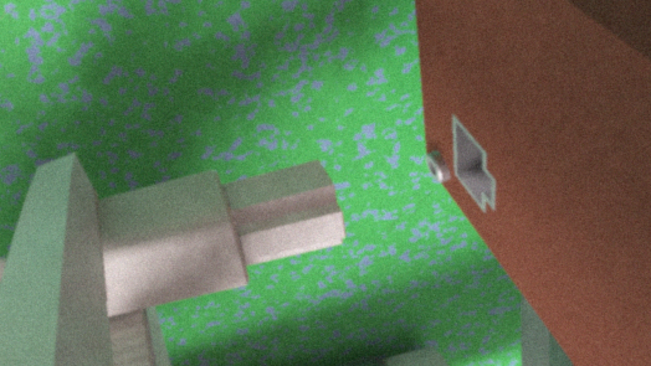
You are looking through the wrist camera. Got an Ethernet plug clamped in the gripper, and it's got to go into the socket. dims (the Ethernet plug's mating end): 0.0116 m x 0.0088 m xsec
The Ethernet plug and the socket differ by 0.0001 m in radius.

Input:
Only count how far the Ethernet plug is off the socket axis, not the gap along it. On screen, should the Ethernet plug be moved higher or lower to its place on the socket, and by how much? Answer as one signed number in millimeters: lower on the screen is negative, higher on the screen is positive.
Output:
-1 mm

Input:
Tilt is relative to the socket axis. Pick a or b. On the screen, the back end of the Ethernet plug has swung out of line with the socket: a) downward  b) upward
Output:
b

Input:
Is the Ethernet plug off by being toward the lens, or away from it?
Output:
Toward the lens, 1 mm.

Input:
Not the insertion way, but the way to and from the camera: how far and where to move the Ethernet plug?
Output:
1 mm farther from the camera

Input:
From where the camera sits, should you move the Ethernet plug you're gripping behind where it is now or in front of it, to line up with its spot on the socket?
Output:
Behind

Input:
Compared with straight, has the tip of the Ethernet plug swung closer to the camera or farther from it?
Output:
farther

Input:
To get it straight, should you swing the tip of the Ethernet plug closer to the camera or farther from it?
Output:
closer
